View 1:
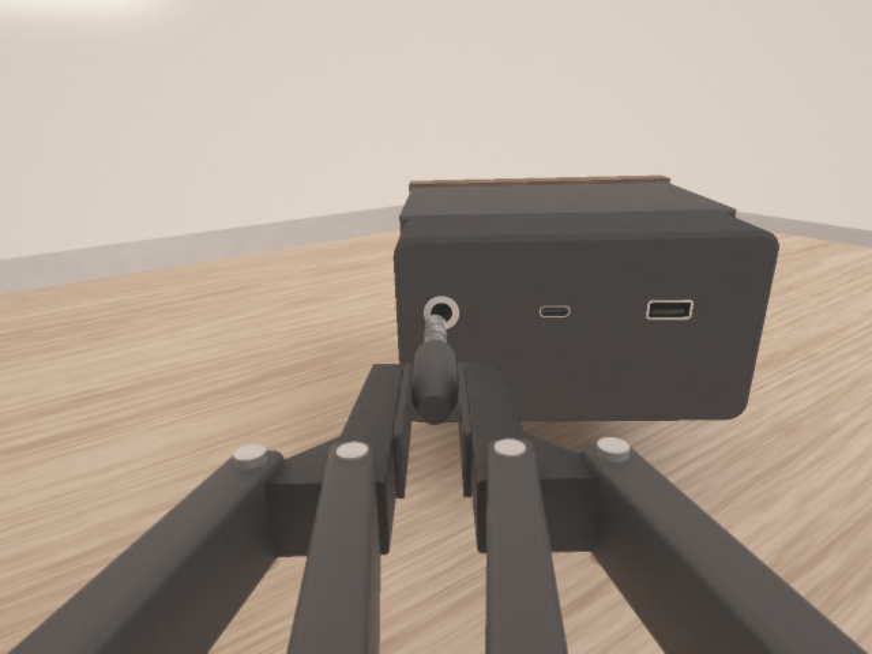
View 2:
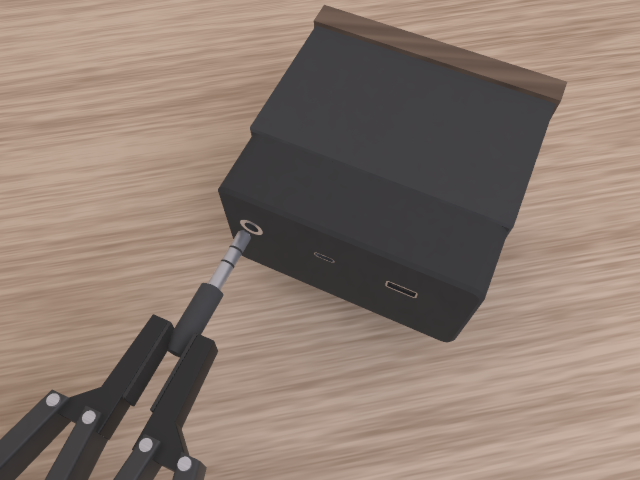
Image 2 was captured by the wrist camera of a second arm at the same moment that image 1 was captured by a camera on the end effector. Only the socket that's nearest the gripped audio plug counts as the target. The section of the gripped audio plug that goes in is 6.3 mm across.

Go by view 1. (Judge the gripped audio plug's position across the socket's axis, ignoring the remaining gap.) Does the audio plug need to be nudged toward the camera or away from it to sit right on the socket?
Toward it
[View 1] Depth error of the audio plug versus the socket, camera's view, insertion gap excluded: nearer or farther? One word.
farther
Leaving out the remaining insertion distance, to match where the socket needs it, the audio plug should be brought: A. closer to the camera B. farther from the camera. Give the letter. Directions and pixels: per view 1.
A
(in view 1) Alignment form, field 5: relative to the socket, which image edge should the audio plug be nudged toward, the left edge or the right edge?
Right edge
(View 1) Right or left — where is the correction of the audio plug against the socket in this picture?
Right
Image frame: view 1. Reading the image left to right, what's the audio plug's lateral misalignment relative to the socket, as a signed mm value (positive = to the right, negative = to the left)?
-1.6 mm
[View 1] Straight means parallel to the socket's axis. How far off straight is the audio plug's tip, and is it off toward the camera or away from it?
4°, away from the camera
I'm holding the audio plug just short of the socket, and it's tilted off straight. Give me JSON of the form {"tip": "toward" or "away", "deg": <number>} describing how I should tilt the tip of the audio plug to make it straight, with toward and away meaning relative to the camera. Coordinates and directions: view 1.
{"tip": "toward", "deg": 4}
